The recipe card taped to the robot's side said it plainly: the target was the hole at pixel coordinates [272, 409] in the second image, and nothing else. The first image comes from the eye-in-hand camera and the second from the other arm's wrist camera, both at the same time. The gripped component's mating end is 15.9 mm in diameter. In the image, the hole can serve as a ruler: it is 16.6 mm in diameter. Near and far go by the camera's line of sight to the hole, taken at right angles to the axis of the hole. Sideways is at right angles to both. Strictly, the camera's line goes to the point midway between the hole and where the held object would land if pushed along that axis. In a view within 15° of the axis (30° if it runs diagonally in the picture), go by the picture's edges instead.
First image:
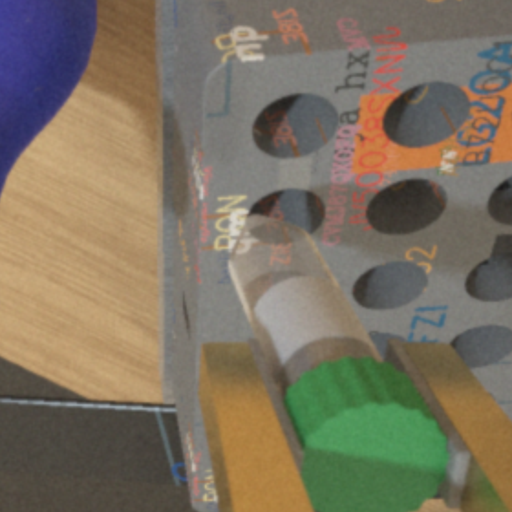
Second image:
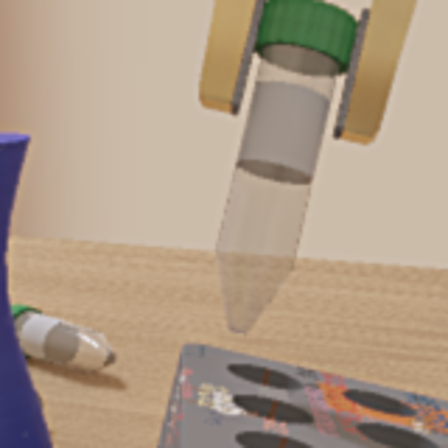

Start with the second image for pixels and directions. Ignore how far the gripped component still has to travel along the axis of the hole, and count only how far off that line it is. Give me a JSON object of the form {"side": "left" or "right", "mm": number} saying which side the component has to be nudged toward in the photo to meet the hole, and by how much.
{"side": "right", "mm": 10.3}

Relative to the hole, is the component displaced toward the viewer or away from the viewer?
Away from the viewer

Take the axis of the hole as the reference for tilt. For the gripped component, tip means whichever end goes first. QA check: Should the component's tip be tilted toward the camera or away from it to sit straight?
The tip should be tilted 18° away from the camera.

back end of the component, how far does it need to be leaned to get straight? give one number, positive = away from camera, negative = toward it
-18°

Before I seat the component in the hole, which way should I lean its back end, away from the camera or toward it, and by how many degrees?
Toward the camera, by 18 degrees.
